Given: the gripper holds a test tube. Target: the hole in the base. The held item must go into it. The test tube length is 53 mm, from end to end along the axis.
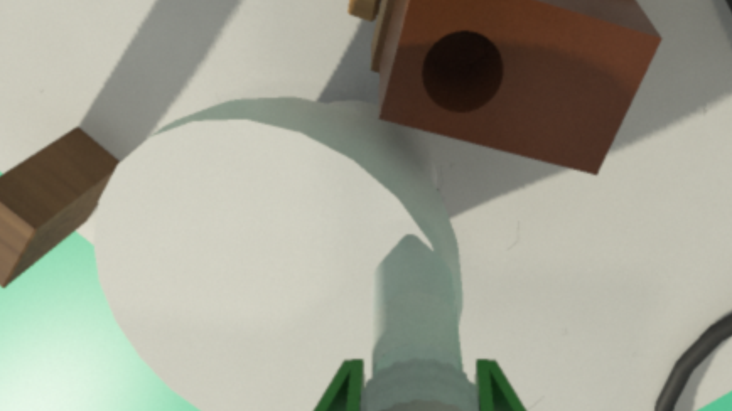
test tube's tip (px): [410, 241]
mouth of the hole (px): [462, 73]
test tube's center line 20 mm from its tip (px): [413, 304]
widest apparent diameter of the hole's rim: 84 px
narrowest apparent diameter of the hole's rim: 79 px
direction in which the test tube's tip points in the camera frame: [-0.04, -0.71, 0.71]
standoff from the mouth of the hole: 25.8 mm
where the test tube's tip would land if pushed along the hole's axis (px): [407, 177]

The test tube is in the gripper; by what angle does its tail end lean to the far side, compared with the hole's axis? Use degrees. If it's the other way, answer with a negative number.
1

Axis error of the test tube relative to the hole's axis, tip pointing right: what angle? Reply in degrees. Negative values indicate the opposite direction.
0

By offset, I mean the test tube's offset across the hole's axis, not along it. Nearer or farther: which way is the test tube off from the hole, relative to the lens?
Farther

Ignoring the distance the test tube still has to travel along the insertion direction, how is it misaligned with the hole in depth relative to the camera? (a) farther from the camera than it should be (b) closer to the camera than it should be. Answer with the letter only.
a
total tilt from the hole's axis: 1 degree
